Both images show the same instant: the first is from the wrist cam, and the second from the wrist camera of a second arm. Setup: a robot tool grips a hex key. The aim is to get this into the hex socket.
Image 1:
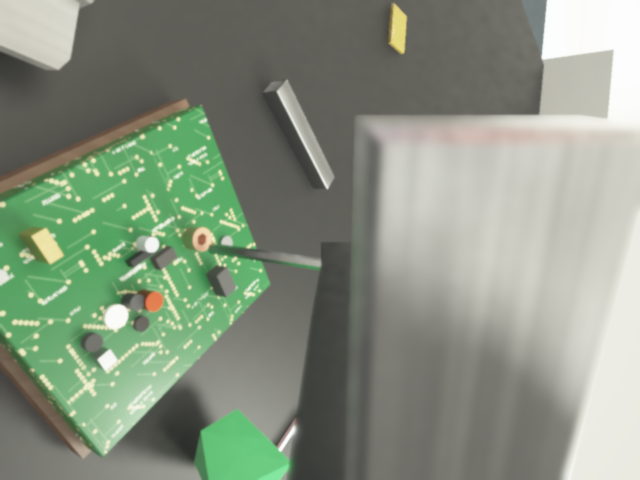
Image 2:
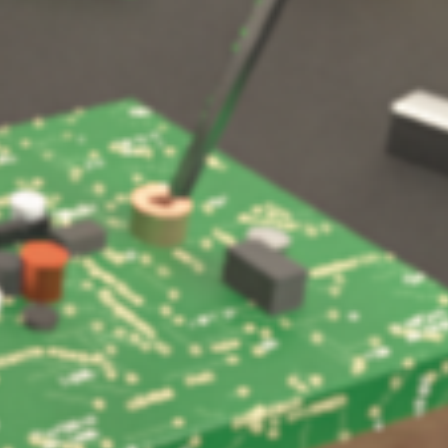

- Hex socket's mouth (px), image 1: (202, 239)
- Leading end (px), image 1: (210, 248)
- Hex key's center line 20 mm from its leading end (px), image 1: (261, 255)
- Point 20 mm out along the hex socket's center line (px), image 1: (243, 244)
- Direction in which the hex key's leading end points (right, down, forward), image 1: [-0.94, -0.12, 0.32]
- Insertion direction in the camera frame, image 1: [-0.82, -0.07, 0.56]
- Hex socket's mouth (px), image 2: (161, 200)
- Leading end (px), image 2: (176, 195)
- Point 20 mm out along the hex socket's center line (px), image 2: (177, 80)
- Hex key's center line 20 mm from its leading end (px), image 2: (231, 83)
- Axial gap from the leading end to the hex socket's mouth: 0.002 m
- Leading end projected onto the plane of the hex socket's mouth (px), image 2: (174, 210)
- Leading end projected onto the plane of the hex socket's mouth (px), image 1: (205, 247)
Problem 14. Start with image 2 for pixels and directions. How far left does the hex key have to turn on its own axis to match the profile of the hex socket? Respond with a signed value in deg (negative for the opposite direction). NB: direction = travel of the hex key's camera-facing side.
-15.2
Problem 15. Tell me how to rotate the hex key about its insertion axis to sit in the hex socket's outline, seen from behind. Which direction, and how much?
Counterclockwise, 15.2 degrees
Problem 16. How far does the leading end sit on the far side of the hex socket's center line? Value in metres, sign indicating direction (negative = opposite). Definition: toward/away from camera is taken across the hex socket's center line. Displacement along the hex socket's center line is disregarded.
-0.002
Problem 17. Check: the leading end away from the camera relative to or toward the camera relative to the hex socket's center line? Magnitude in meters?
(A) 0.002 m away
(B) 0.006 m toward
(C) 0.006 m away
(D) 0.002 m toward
D
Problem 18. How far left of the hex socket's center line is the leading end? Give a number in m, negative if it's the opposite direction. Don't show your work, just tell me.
-0.002
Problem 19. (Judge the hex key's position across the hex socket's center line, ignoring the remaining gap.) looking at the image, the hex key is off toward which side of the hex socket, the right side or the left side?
the right side
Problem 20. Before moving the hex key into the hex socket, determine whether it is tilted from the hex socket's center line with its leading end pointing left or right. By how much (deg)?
15.6° left
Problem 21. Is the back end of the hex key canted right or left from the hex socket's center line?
Right
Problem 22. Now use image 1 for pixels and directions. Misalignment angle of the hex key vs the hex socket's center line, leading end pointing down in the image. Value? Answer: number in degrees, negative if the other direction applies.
-1.3
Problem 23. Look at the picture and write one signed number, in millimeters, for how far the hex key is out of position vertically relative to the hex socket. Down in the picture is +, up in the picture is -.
+3 mm
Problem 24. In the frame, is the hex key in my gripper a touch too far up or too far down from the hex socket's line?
down
